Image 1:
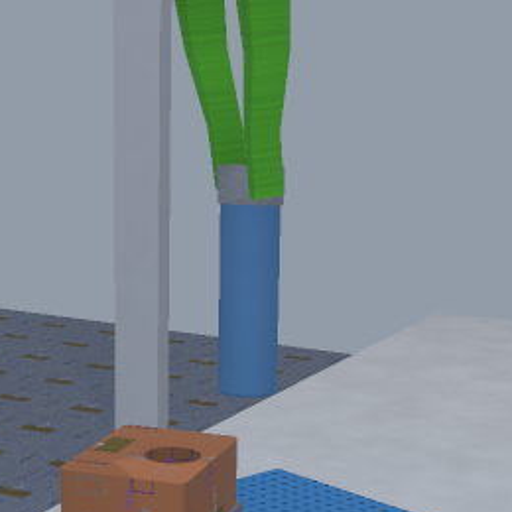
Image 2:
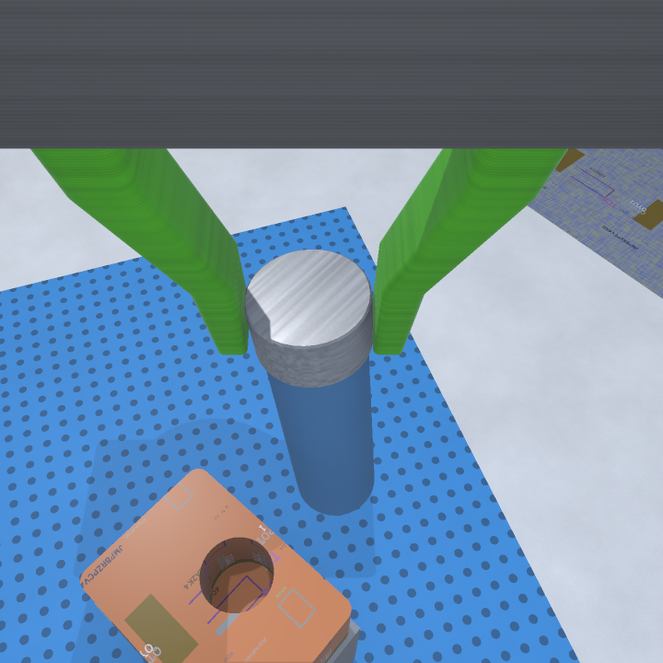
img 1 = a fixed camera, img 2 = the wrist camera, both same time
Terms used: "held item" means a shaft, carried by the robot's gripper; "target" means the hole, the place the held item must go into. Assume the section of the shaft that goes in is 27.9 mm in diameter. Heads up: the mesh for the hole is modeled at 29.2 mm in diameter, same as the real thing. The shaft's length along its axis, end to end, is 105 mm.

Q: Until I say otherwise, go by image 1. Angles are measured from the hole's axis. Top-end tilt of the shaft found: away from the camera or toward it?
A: The top end is tilted 4° away from the camera.
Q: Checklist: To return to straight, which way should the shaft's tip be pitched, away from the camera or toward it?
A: The tip should be pitched 4° away from the camera.
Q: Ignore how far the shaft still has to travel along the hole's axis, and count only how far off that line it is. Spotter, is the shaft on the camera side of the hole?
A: Yes
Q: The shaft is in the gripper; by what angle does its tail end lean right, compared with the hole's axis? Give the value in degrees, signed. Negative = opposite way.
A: -1
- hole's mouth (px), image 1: (172, 455)
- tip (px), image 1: (247, 393)
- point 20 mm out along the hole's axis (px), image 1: (173, 416)
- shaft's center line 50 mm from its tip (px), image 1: (249, 287)
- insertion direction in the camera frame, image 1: [-0.05, 0.94, 0.34]
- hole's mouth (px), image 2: (236, 574)
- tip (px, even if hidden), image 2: (336, 480)
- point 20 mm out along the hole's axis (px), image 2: (230, 558)
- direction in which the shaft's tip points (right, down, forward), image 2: [0.08, 0.59, 0.80]
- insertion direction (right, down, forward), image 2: [0.00, 0.58, 0.82]
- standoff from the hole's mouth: 39.2 mm
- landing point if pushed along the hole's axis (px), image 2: (334, 518)
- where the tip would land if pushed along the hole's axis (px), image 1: (244, 472)
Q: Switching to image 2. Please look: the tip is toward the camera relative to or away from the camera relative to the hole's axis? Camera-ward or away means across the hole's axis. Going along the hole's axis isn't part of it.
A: away
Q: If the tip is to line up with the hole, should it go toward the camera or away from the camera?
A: toward
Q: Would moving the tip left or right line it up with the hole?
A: left
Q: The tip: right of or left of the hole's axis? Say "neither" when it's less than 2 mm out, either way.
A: right
